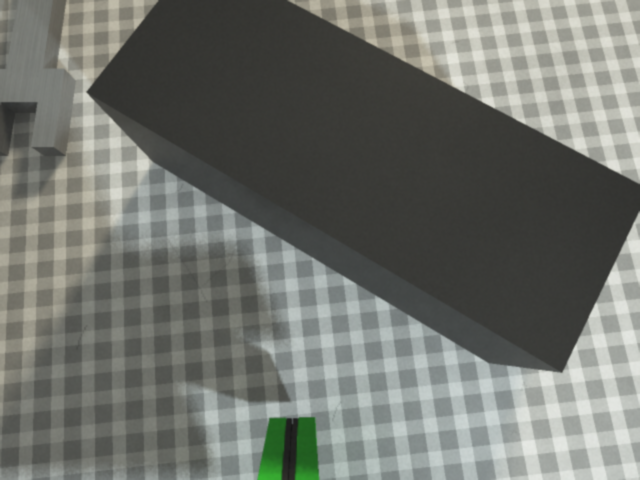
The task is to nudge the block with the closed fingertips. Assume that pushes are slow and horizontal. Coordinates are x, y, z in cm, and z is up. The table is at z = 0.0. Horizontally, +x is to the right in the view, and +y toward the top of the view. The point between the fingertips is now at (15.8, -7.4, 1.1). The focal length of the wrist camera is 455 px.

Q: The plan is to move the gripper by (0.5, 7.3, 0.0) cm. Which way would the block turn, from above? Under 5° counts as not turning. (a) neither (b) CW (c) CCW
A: b

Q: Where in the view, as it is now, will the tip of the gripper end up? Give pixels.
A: (311, 196)

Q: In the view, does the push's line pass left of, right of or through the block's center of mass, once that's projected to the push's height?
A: Left of it

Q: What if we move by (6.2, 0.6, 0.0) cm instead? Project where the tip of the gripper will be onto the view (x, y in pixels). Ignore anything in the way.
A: (495, 407)

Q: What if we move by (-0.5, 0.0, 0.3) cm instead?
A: (276, 429)
